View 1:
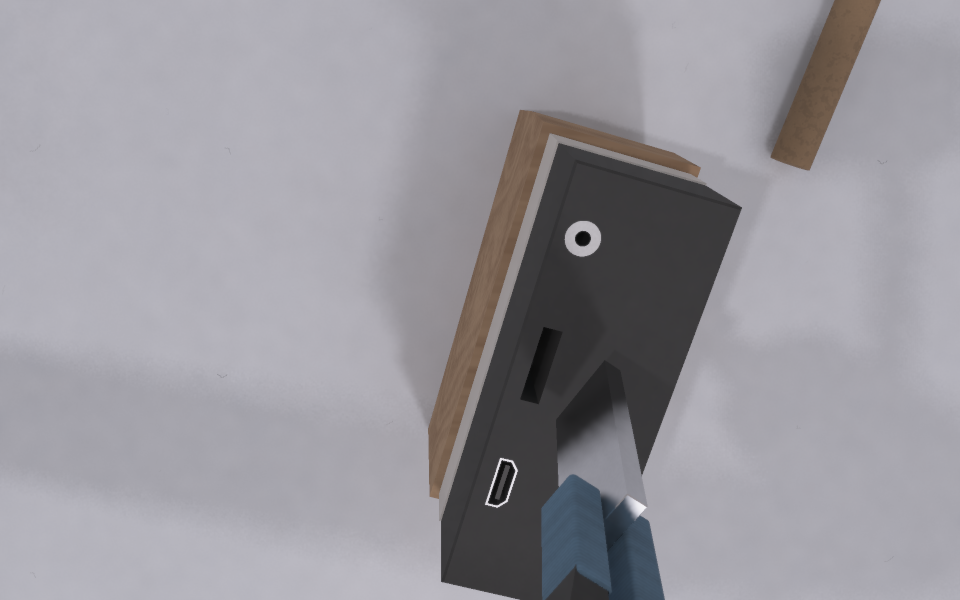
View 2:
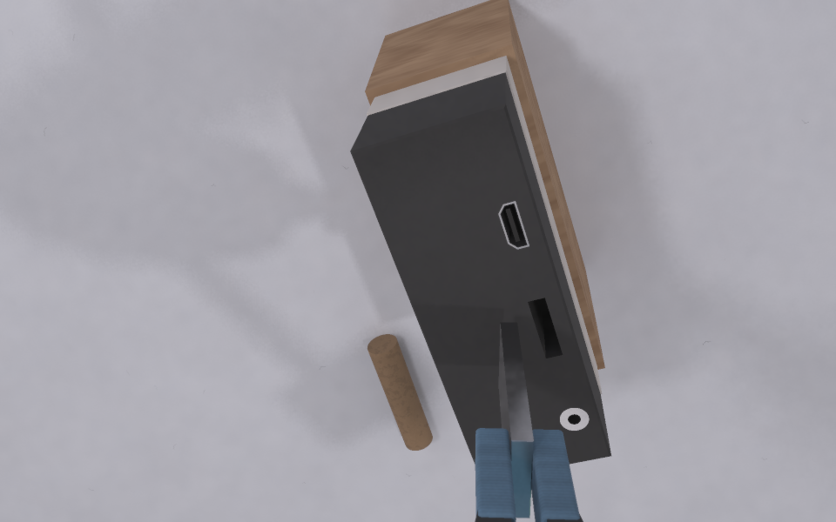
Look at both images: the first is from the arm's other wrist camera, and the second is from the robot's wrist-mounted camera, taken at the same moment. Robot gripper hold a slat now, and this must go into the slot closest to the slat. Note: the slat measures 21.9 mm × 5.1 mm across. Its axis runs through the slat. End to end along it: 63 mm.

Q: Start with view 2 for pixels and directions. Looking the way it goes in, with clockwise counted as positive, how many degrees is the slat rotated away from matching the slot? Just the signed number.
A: +18
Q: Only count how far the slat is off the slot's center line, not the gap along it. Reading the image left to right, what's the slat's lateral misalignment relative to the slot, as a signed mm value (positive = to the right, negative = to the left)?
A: -12.1 mm
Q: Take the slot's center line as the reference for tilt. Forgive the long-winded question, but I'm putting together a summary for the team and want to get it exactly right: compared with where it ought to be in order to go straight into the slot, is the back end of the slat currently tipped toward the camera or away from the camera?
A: Toward
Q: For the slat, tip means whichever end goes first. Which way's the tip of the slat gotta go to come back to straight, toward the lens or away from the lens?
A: Toward
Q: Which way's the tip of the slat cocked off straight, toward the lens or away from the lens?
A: Away
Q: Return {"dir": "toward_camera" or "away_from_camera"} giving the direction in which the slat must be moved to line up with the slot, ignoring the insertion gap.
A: {"dir": "toward_camera"}
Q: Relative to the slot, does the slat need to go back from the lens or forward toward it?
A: Forward toward the lens, 1.8 mm.
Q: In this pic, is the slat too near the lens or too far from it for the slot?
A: Too far
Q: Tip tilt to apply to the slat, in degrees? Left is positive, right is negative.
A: -3°
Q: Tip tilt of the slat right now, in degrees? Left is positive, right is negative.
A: +3°
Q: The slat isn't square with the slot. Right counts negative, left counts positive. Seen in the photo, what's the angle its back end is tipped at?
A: -3°
